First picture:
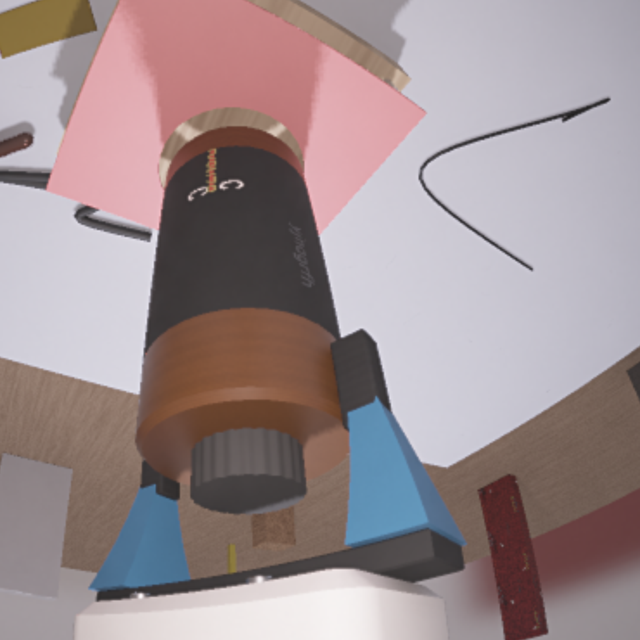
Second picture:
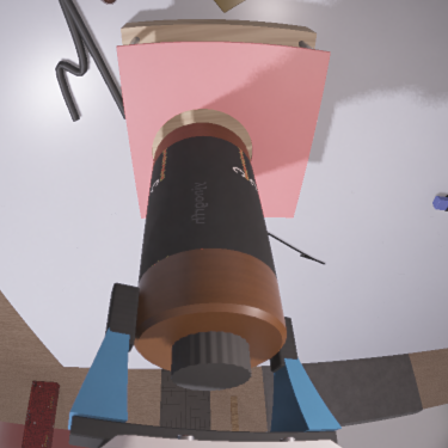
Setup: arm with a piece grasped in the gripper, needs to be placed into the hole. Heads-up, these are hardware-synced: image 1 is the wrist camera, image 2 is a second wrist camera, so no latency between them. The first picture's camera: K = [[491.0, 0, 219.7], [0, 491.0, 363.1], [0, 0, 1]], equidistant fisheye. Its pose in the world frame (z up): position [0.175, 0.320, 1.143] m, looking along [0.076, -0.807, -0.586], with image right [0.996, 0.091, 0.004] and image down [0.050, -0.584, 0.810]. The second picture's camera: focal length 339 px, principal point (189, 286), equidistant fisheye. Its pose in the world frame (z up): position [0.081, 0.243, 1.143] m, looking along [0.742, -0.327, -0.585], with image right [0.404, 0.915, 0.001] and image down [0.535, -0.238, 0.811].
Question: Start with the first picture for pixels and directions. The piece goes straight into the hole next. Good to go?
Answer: Yes. It's lined up and straight, so guide it straight in.
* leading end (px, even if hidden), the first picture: (235, 184)
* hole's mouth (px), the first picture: (231, 172)
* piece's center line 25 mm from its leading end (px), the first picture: (236, 219)
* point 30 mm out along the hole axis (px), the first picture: (233, 211)
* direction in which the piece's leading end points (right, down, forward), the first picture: [-0.01, -0.81, 0.59]
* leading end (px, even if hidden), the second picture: (201, 162)
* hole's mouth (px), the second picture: (202, 153)
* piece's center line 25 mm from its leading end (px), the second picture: (202, 186)
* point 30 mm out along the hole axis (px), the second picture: (204, 181)
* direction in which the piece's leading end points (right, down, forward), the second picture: [0.00, -0.81, 0.58]
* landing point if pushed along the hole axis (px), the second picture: (201, 156)
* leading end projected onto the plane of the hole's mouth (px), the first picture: (234, 175)
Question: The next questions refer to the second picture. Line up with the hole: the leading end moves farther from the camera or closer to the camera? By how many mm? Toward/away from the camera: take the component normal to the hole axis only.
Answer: 1.9 mm closer
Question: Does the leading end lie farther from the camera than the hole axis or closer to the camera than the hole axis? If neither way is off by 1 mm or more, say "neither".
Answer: farther
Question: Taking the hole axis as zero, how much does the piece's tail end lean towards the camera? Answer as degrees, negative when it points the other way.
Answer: 0
